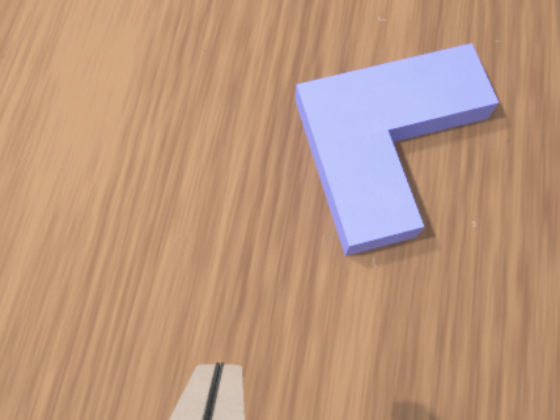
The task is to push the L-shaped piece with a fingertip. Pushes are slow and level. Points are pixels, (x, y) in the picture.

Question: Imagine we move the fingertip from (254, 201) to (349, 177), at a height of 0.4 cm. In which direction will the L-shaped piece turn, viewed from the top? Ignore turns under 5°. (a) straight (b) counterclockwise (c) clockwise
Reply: b
